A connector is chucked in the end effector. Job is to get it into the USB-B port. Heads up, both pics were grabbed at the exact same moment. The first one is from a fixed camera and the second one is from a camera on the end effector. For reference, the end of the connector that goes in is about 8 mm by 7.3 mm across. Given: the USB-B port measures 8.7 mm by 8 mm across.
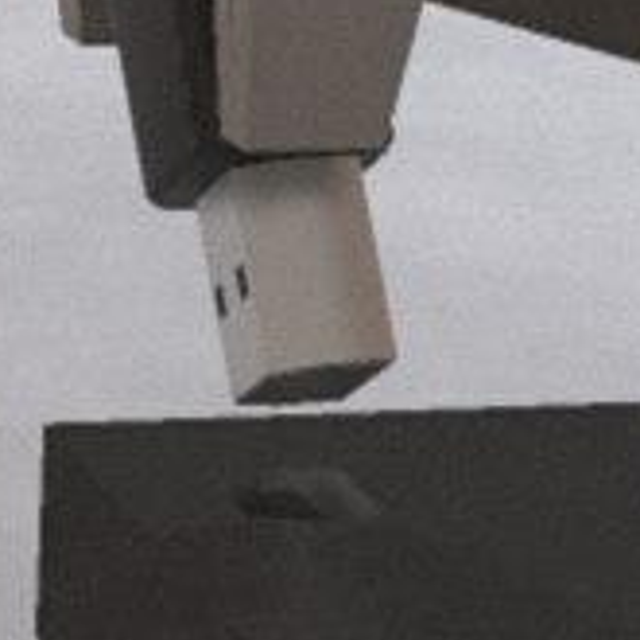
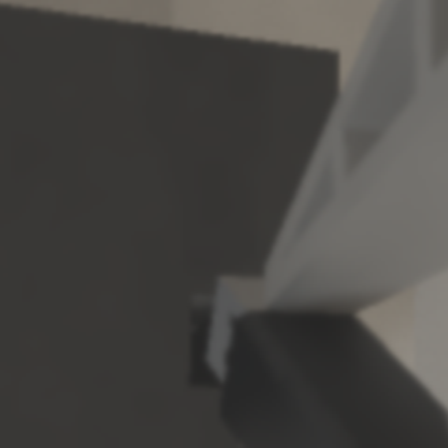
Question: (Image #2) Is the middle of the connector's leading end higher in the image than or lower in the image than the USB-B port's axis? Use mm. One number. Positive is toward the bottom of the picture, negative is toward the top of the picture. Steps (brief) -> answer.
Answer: Tip at (249, 319), USB-B port at (230, 343)
Gap along the axis ≈ 6.5 mm
Pushed straight in, it lands at (229, 334)
Its miss has a component of 9.4 px toward the top of the picture
Scale that way ≈ 10.42 px/mm
Offset = 9.4 / 10.42 = 0.9 mm
So: -0.9

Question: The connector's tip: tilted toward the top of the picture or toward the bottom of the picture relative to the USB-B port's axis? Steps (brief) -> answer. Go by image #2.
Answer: Tip at (249, 319)
20 mm back along its center line: (320, 405)
If it were straight, that would be at (323, 264)
The difference has a component of 131.9 px toward the bottom of the picture
At about 12.19 px/mm, that's 131.9 / 12.19 = 10.8 mm
Its back end leans asin(10.8 / 20) = 33° that way, so its tip points toward the top of the picture
So: Up

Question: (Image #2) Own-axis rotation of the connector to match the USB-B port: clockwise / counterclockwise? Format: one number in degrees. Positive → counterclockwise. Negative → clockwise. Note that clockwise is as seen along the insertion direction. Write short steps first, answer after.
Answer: Across its tip, its midline runs from (243, 360) to (256, 277)
Matched to the USB-B port, that would run from (241, 360) to (258, 277)
So it's rolled about 3° counterclockwise
So: -3
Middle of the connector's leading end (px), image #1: (311, 387)
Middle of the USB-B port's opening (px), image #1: (296, 495)
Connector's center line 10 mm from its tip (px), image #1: (278, 213)
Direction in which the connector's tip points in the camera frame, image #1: [0.19, 0.98, -0.10]
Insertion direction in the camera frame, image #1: [-0.10, 0.92, 0.38]
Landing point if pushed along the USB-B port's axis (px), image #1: (304, 500)
